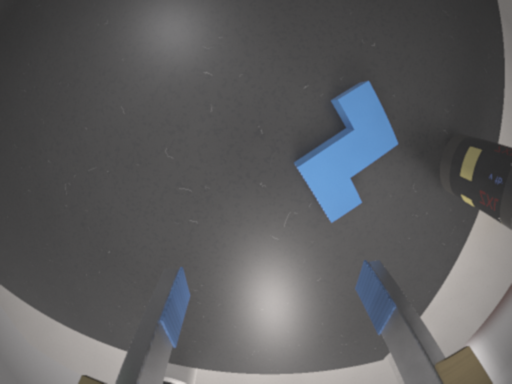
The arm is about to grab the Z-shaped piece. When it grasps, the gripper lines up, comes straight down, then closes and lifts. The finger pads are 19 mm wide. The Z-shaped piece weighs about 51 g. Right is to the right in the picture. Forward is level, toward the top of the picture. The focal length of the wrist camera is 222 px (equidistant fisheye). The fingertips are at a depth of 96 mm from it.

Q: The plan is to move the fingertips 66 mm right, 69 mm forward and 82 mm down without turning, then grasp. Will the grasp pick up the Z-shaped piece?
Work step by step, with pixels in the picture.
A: Open fingertips: (300, 120) and (397, 127)
Their height above the table: 5 mm
Way in: clear.
The fingers overlap it by 9 mm from their tips.
Width at the pads: 48 mm
Once gripped, the pads press on it about 20° from head-on.
Weight: about 51 g
Center of mass: (348, 152), 27 mm horizontally from the middle of where it's gripped
The pads can hold that.
Answer: Yes.

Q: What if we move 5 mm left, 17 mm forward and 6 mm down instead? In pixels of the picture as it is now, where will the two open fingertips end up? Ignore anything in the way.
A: (172, 245) and (352, 241)

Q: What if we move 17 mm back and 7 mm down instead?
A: (195, 295) and (346, 288)

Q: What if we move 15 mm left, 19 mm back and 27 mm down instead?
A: (179, 273) and (313, 272)

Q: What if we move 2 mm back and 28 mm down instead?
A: (198, 251) and (340, 247)

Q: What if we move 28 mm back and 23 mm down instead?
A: (202, 289) and (335, 284)
